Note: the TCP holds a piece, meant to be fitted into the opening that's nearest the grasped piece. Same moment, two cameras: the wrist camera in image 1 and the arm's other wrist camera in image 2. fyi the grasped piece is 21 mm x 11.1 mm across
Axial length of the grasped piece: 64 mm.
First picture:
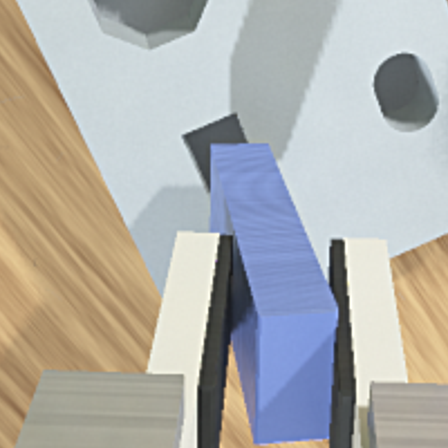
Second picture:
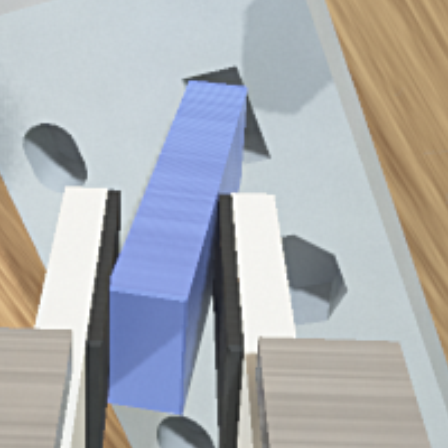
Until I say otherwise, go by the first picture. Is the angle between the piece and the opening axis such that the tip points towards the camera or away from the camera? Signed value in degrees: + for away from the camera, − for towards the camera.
0
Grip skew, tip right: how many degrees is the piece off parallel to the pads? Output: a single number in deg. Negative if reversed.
-10
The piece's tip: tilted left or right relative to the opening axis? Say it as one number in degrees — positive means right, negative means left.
1
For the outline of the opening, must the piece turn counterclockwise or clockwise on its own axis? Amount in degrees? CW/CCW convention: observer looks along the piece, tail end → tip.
Counterclockwise, 22 degrees
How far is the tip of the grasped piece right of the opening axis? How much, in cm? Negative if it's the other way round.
0.02
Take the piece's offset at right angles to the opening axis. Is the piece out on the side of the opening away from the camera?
Yes
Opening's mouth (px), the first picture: x=228, y=169
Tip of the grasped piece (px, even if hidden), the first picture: x=238, y=193
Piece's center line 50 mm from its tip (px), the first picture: x=279, y=326
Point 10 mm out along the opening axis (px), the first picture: x=235, y=189
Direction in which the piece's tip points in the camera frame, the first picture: [-0.17, -0.31, 0.94]
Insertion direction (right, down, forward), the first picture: [-0.19, -0.30, 0.93]
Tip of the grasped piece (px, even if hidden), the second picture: x=216, y=130
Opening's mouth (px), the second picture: x=226, y=119
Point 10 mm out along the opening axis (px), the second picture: x=218, y=144
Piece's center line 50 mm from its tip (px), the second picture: x=165, y=291
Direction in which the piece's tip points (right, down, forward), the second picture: [0.19, -0.41, 0.89]
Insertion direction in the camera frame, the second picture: [0.21, -0.42, 0.89]
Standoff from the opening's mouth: 0.81 cm
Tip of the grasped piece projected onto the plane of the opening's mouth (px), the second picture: x=223, y=111
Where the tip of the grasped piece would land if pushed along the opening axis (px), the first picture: x=232, y=177
